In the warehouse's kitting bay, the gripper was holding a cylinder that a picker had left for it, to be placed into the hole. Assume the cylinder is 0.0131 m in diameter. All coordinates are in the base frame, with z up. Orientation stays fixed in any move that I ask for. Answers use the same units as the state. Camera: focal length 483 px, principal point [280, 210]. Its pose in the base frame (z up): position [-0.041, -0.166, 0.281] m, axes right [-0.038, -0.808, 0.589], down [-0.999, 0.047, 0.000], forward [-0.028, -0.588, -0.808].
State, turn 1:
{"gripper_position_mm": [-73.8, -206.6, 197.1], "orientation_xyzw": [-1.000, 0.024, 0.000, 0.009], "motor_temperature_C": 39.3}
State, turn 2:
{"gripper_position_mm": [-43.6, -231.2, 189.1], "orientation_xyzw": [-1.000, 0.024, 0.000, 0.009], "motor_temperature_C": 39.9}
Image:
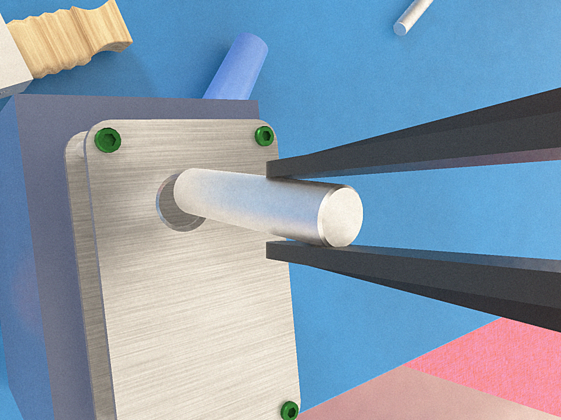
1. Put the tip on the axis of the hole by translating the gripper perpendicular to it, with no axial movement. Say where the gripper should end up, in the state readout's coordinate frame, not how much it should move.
[-46.8, -229.3, 189.1]
